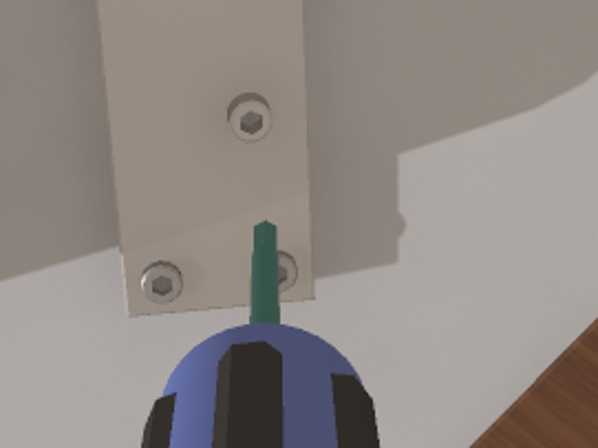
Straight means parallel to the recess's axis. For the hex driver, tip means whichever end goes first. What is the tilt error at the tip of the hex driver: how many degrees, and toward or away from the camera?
8.2° away from the camera

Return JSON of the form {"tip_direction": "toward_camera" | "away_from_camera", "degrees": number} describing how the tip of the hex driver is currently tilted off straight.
{"tip_direction": "away_from_camera", "degrees": 8.2}

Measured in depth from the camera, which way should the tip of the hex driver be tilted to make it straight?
Toward the camera

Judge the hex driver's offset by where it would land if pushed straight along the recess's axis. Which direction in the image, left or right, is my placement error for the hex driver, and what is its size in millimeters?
Left, 2.1 mm

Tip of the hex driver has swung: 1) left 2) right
2

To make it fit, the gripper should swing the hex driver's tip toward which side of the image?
Left

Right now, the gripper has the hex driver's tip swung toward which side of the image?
Right
